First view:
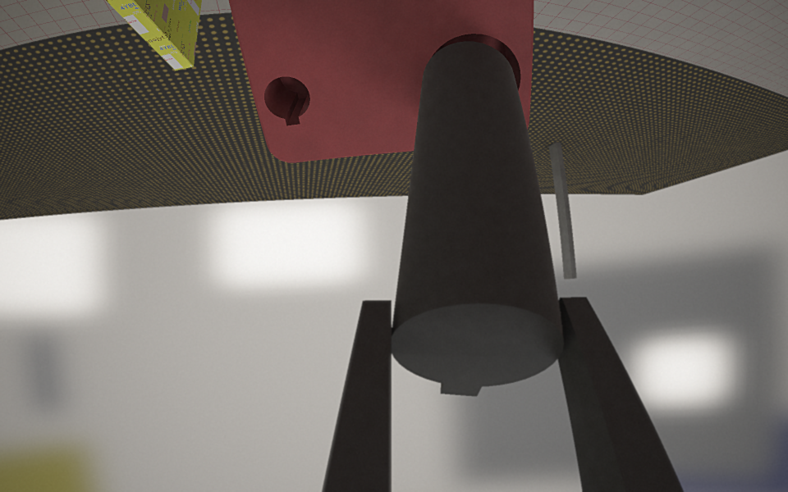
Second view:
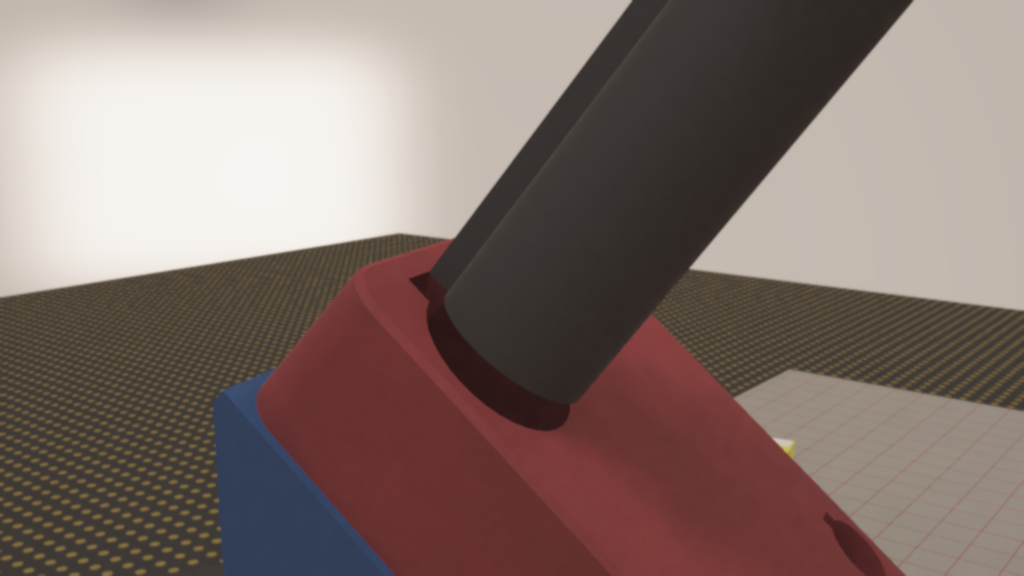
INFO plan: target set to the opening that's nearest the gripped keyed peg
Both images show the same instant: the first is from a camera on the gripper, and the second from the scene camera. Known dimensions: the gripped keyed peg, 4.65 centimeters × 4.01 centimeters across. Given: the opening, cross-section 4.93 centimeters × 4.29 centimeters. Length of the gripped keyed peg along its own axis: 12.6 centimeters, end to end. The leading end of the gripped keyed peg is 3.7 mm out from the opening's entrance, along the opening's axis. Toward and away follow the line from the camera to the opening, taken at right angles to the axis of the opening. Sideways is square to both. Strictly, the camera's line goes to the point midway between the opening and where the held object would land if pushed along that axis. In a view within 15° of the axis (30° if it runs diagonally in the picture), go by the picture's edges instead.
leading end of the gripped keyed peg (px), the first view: (468, 83)
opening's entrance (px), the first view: (473, 79)
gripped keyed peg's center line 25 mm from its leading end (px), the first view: (470, 113)
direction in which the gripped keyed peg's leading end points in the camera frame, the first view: [0.10, -0.75, 0.66]
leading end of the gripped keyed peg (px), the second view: (513, 345)
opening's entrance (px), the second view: (500, 358)
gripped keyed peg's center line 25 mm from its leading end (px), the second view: (578, 264)
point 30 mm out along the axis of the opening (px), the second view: (582, 272)
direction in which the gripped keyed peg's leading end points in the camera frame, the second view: [-0.59, 0.76, 0.28]
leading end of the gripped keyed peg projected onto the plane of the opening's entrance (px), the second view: (504, 355)
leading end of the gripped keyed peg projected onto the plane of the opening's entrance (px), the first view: (467, 80)

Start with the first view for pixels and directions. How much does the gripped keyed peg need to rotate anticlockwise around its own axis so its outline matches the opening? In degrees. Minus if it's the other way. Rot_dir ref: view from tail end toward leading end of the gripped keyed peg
8

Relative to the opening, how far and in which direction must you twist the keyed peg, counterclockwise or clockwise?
Twist it 8° counterclockwise.

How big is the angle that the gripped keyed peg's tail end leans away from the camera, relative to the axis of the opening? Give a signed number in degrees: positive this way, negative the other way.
3

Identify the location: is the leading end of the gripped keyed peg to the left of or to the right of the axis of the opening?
left

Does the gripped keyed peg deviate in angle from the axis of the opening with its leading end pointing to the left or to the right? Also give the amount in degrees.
8 degrees right

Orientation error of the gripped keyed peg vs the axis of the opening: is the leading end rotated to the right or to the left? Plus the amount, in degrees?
8 degrees right

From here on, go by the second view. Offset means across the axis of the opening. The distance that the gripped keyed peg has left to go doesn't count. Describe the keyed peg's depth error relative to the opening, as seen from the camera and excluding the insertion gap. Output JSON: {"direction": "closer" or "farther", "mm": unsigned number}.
{"direction": "farther", "mm": 2.7}

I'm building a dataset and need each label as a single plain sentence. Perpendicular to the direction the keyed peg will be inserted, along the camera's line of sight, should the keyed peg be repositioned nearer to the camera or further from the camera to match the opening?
It should be repositioned nearer to the camera.
